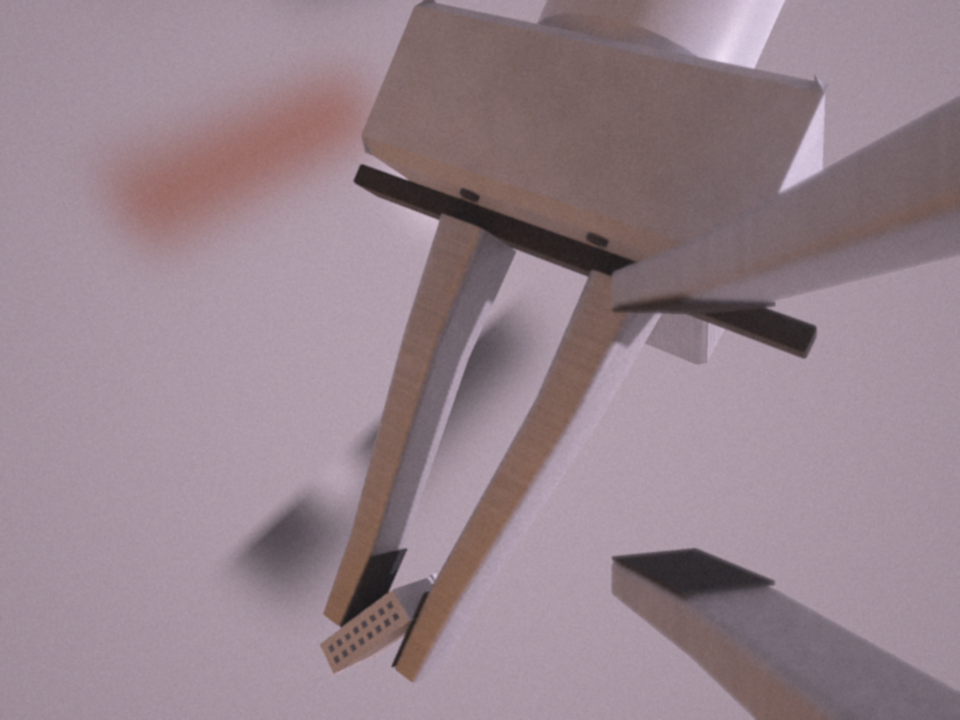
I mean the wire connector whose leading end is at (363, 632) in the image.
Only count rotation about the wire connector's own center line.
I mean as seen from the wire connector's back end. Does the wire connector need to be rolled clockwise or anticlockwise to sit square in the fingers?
clockwise
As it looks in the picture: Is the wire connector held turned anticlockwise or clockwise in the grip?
clockwise
